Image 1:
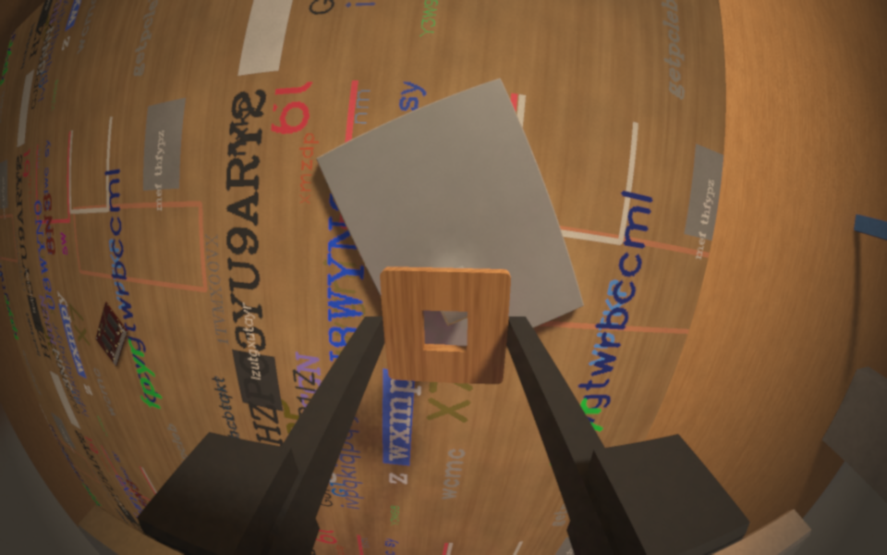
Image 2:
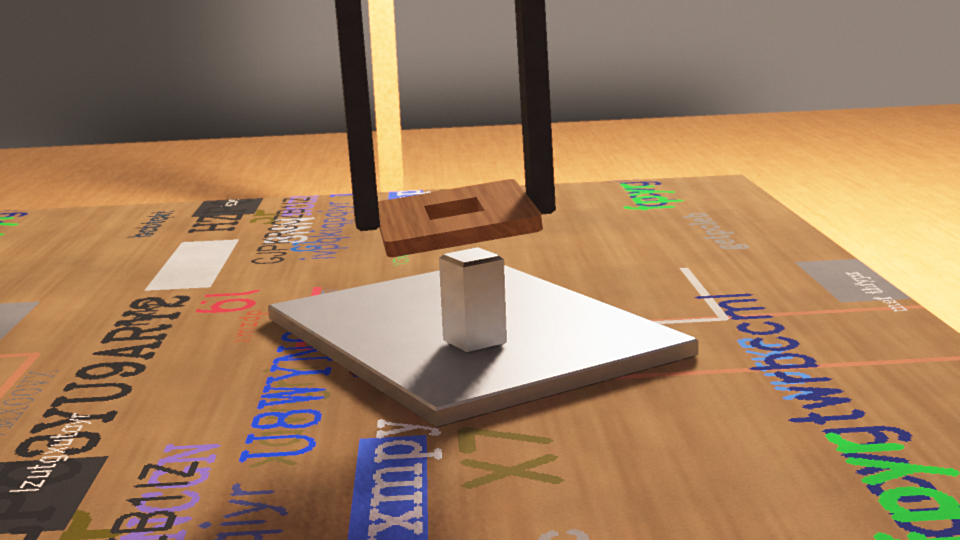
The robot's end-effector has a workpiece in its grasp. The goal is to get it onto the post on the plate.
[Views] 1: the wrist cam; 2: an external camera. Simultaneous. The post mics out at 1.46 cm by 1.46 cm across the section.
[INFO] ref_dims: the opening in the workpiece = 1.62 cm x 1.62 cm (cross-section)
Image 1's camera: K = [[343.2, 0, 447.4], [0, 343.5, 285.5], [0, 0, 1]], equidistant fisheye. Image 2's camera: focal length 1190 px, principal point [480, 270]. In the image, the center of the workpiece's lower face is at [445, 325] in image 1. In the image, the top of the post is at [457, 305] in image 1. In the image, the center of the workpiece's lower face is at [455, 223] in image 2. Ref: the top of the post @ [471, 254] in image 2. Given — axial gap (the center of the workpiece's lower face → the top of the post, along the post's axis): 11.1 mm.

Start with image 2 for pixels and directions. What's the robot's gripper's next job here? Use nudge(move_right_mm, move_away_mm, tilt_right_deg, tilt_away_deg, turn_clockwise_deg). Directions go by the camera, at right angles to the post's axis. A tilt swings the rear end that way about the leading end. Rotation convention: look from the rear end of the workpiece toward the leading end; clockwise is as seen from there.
nudge(4.2, 4.6, 5, 3, -23)
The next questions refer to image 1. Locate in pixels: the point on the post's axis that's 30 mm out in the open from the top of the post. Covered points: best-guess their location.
[461, 337]
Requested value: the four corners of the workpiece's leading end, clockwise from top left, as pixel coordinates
[382, 266], [510, 269], [502, 377], [391, 372]
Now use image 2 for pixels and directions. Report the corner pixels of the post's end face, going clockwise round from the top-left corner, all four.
[443, 254], [477, 247], [498, 255], [464, 262]
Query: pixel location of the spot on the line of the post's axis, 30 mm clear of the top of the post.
[466, 157]
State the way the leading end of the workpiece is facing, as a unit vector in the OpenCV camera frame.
[0.13, 0.94, 0.33]
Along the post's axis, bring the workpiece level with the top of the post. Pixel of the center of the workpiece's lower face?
[457, 259]
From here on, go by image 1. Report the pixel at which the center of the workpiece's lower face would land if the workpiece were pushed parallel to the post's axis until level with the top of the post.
[445, 314]
